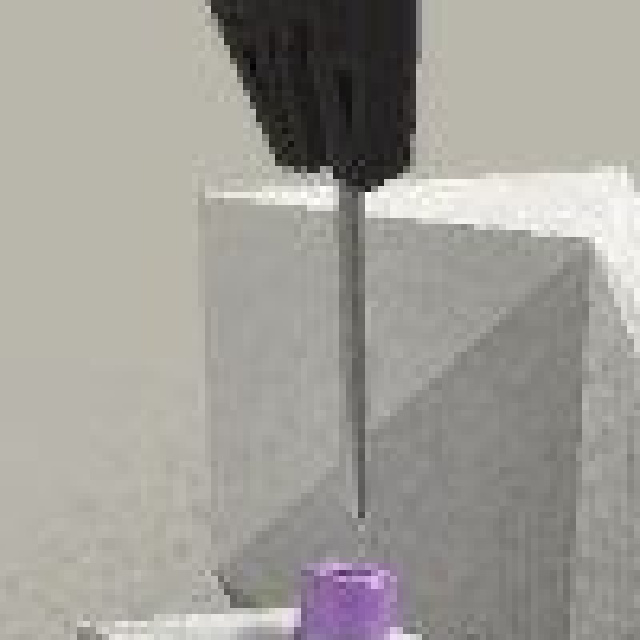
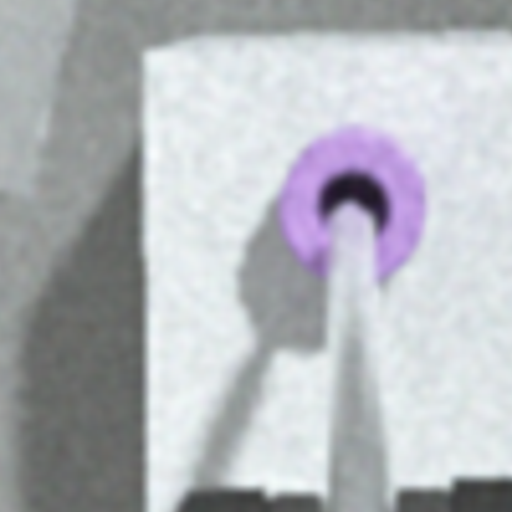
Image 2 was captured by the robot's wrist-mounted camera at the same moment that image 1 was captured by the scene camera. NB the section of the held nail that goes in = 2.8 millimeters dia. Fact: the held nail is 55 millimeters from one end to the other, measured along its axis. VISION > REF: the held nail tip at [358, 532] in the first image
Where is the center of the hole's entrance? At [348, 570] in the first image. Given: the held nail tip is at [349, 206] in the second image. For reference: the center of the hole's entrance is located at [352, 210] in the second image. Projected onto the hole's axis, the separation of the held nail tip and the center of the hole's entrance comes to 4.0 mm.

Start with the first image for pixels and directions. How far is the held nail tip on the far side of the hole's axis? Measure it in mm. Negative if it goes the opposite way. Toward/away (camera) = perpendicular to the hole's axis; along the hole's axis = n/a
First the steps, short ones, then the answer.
Tip at [358, 532], hole at [348, 570]
Gap along the axis ≈ 4.0 mm
Pushed straight in, it lands at [354, 570]
Its miss has a component of 0.9 px to the far side
Scale that way ≈ 1.95 px/mm
Offset = 0.9 / 1.95 = 0.5 mm
=> 0.5

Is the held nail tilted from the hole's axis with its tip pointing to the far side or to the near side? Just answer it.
Far side

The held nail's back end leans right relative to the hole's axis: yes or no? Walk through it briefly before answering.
Tip at [358, 532]
30 mm back along its center line: [351, 250]
If it were straight, that would be at [388, 240]
The difference has a component of 35.6 px left
At about 10.04 px/mm, that's 35.6 / 10.04 = 3.5 mm
Its back end leans asin(3.5 / 30) = 7° that way, so its tip points right
=> No
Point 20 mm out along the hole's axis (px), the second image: [336, 259]
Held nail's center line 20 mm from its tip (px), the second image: [354, 338]
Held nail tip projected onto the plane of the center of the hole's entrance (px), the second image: [352, 198]

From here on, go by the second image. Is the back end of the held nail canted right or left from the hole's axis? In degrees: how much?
Right, 3°

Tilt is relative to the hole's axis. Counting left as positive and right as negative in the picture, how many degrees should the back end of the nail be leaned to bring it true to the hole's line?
3°
